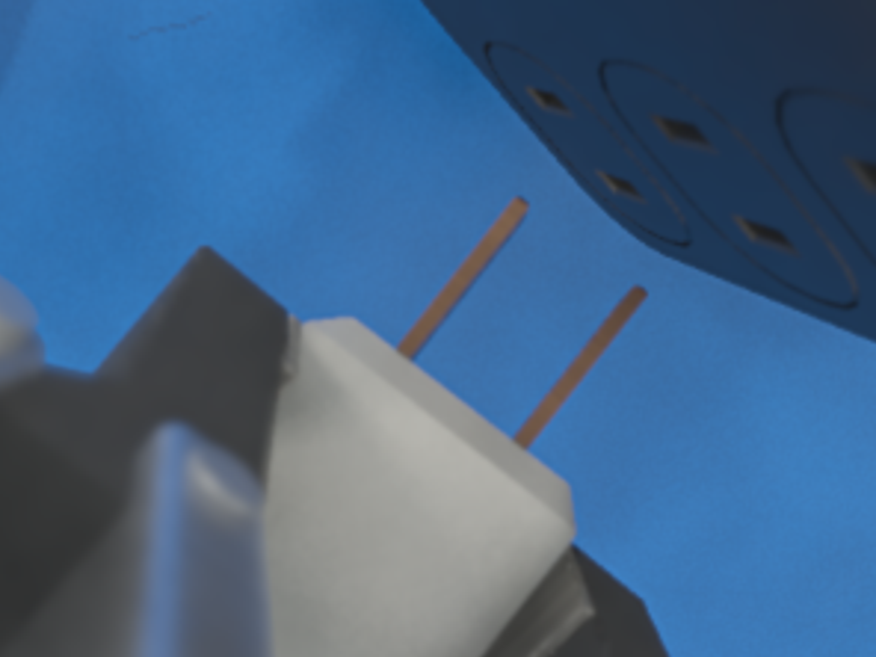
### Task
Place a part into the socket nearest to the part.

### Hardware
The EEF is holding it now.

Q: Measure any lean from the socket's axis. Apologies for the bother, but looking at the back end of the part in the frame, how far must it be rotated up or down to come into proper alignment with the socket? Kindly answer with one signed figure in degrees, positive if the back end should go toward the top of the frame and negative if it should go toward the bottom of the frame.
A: +6.9°
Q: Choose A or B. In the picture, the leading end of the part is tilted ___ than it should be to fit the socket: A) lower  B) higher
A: B
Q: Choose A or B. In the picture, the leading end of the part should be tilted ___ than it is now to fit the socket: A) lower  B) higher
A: A
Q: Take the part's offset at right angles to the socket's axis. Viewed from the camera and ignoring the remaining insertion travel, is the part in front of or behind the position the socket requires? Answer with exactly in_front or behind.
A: behind
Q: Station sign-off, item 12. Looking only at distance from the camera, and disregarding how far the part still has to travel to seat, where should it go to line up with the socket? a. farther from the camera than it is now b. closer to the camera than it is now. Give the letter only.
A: b
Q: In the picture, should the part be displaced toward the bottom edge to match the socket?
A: Yes
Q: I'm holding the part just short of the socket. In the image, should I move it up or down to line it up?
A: down
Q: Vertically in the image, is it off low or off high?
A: High
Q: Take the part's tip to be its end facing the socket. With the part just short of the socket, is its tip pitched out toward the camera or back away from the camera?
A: Back away from the camera
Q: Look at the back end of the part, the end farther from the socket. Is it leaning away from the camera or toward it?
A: Toward it
